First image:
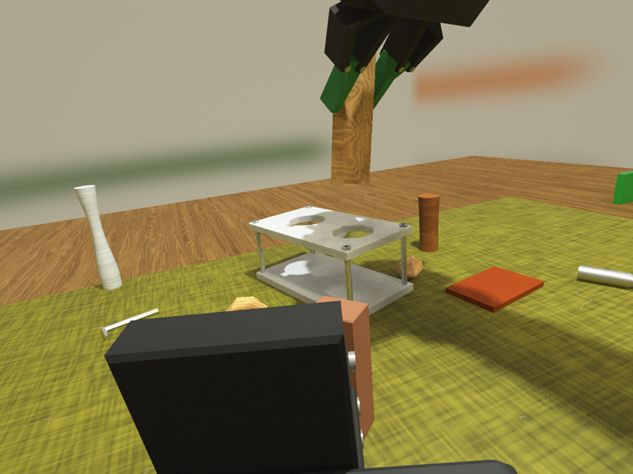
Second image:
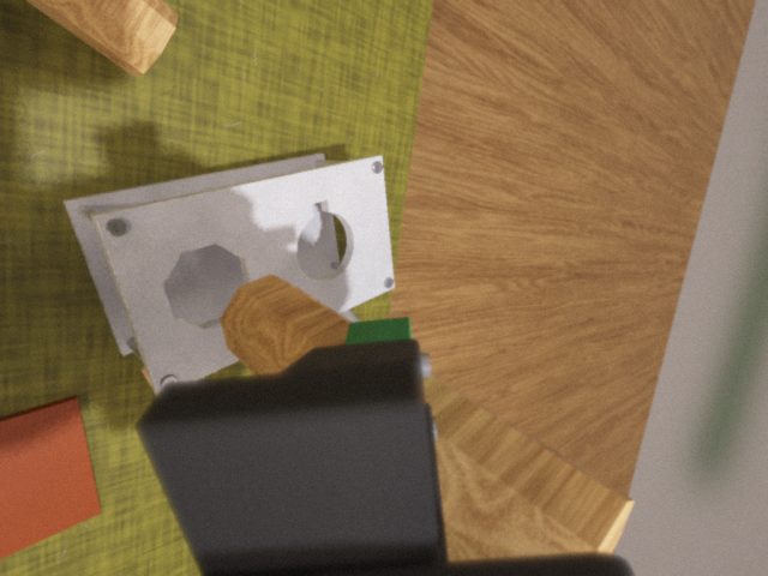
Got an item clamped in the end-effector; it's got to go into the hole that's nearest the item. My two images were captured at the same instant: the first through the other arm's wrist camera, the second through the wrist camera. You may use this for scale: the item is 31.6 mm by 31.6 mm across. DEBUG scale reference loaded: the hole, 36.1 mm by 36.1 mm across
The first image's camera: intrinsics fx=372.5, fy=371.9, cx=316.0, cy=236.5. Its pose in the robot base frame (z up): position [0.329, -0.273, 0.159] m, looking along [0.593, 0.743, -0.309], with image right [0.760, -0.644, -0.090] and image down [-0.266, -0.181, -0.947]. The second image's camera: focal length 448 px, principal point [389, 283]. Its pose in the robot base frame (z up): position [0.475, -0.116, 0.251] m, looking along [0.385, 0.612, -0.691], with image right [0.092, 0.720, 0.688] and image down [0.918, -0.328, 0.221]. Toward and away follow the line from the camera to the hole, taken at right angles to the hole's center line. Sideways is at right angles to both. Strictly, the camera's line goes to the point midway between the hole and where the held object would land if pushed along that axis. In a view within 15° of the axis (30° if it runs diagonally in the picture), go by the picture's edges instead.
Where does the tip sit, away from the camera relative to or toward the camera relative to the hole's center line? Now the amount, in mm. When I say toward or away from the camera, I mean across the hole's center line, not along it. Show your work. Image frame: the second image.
The second image: tip at [262, 316], hole at [211, 287]
The first image: tip at [349, 182], hole at [352, 230]
Let g be the gap along the axis, d the offset away from the second image's camera, and s the offset downward in the second image
s ≈ 0.1 mm
In the second image it looks 21.1 mm out along the axis: 0.45 g + 0.89 d = 21.1
In the first image it looks 40.8 mm out along the axis: 0.95 g + 0.3 d - 0.02 s = 40.8
Solving: g = 42.2 mm, d = 2.4 mm
=> away, 2.4 mm
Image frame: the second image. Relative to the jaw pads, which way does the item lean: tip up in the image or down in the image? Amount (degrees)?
up, 8°
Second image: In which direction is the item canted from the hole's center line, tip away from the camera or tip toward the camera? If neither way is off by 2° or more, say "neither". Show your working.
If it were straight, the item would be seen about 33° from end-on
It's seen about 40° from end-on
Its tail end leans 40 - 33 = 7° away from the camera, so its tip points toward the camera
=> toward
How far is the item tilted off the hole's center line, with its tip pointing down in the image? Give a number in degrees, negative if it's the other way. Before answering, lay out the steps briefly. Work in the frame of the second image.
Tip at [262, 316]
50 mm back along its center line: [346, 380]
If it were straight, that would be at [344, 361]
The difference has a component of 16.3 px down in the image
At about 3.36 px/mm, that's 16.3 / 3.36 = 4.9 mm
Its tail end leans asin(4.9 / 50) = 6° that way, so its tip points up in the image
=> -6
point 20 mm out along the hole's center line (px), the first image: [351, 208]
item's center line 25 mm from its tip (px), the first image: [350, 151]
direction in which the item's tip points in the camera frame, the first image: [-0.02, 0.97, 0.22]
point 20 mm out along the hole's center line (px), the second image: [231, 298]
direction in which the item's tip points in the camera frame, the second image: [-0.69, -0.35, 0.63]
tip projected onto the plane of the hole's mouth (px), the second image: [216, 290]
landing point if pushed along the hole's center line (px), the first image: [352, 230]
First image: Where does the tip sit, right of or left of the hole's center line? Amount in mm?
right, 0.3 mm
